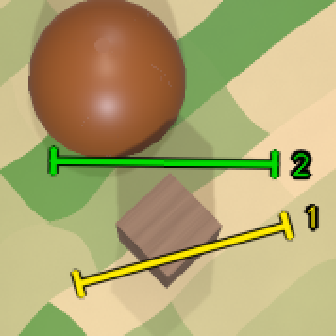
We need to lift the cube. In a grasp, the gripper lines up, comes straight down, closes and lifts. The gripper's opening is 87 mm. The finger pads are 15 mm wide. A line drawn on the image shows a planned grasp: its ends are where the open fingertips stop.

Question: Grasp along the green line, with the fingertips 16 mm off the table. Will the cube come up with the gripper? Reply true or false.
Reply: false
